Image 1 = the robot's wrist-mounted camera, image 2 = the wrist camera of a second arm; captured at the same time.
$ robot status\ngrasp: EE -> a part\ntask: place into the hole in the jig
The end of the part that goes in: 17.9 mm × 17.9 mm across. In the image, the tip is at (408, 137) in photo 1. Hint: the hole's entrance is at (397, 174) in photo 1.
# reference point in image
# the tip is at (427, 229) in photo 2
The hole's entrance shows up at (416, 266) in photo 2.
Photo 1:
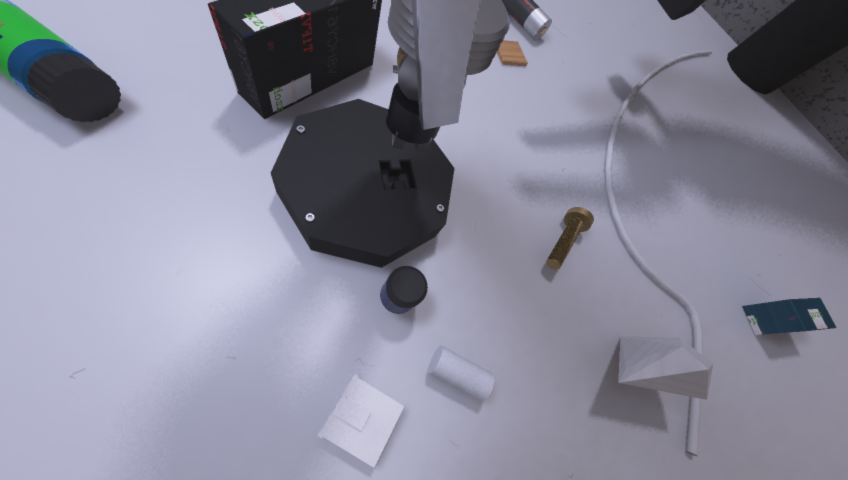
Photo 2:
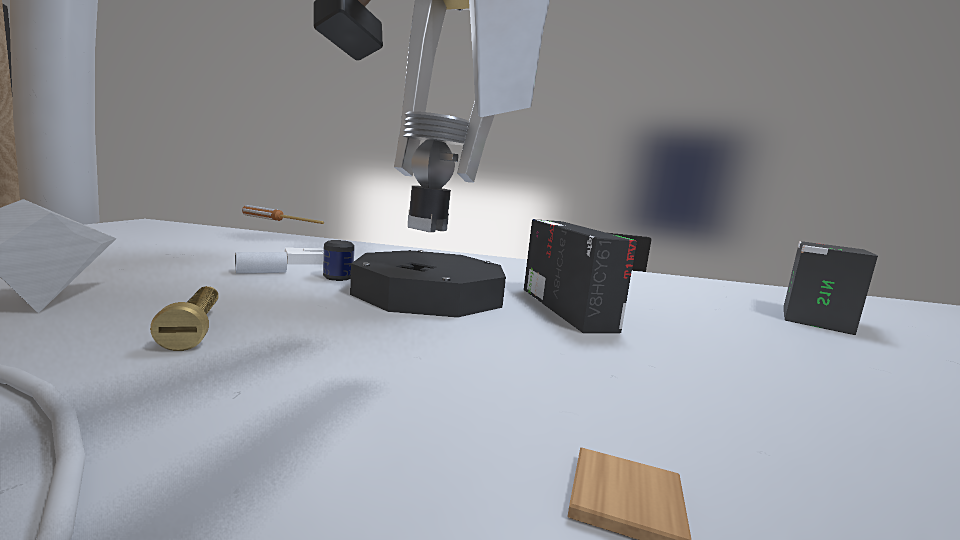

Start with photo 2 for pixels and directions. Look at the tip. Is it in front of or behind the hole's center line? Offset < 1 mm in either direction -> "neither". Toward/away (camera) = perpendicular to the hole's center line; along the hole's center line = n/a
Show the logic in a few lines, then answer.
Photo 2: tip at (427, 229), hole at (416, 266)
Photo 1: tip at (408, 137), hole at (397, 174)
Let g be the gap along the axis, d the offset away from photo 2's camera, and s the offset to the right in photo 2
s ≈ 4.8 mm
In photo 2 it looks 23.9 mm out along the axis: 0.98 g + 0.2 d = 23.9
In photo 1 it looks 19.9 mm out along the axis: 0.58 g - 0.66 d + 0.47 s = 19.9
Solving: g = 25.3 mm, d = -4.5 mm
Final answer: in front
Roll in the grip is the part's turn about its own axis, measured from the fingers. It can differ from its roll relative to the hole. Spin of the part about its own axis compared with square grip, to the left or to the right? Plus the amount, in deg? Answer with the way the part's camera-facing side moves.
10° left
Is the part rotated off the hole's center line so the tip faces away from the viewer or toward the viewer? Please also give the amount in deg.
2° away
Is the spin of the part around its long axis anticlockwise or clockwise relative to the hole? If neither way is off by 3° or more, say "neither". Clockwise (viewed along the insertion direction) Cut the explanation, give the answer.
clockwise
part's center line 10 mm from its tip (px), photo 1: (413, 123)
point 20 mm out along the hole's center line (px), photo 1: (405, 153)
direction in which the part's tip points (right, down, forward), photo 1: [-0.28, 0.40, 0.87]
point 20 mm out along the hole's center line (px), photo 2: (419, 236)
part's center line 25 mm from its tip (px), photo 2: (431, 189)
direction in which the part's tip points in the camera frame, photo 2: [-0.13, 0.97, 0.22]
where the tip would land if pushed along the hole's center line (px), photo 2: (424, 268)
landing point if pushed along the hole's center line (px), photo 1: (398, 165)
